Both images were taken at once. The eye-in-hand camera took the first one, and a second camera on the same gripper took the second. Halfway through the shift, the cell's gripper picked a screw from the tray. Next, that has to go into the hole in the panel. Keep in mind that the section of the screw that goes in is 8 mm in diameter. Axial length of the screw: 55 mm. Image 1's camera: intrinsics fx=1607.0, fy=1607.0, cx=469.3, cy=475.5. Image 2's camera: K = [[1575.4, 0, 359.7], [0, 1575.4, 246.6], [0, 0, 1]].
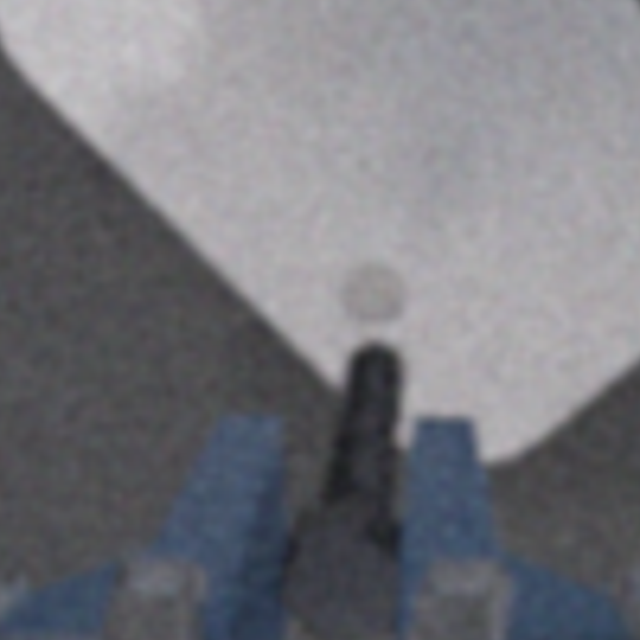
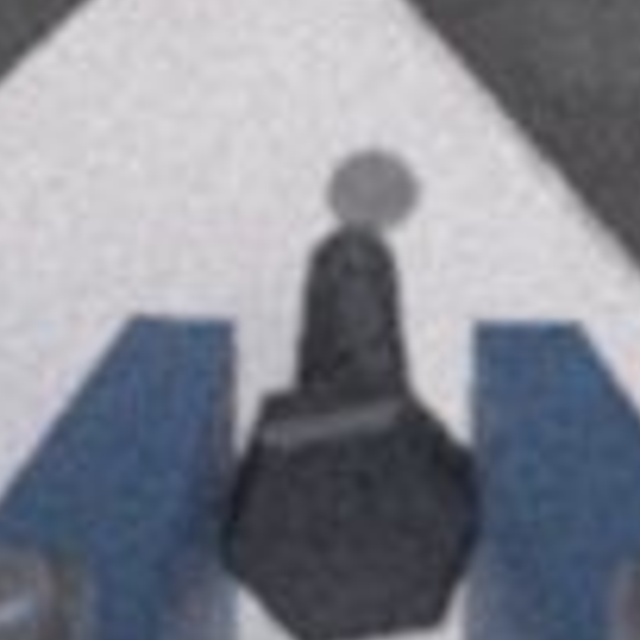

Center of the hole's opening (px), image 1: [372, 293]
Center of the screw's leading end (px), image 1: [376, 368]
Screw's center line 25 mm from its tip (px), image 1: [363, 452]
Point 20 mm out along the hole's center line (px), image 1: [364, 341]
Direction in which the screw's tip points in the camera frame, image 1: [0.00, -0.44, 0.90]
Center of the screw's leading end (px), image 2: [352, 269]
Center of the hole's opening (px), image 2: [373, 193]
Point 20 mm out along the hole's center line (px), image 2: [375, 242]
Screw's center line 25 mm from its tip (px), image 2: [351, 358]
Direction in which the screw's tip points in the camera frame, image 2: [0.00, -0.23, 0.97]
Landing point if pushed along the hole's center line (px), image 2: [353, 193]
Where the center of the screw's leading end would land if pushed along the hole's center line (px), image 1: [387, 293]
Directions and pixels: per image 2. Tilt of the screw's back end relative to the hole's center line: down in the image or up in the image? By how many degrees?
Up, 1°
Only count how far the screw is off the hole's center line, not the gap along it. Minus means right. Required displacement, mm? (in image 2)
-2.0 mm
